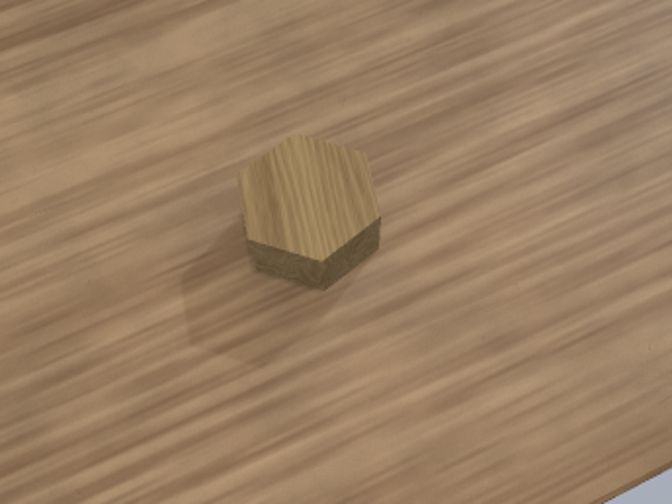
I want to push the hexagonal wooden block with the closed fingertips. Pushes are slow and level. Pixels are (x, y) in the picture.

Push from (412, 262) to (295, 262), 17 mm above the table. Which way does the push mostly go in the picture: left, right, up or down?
left

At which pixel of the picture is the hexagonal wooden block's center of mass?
(309, 212)

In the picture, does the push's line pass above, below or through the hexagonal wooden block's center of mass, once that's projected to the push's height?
Below it

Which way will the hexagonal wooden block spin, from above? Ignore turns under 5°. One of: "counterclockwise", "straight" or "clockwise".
clockwise
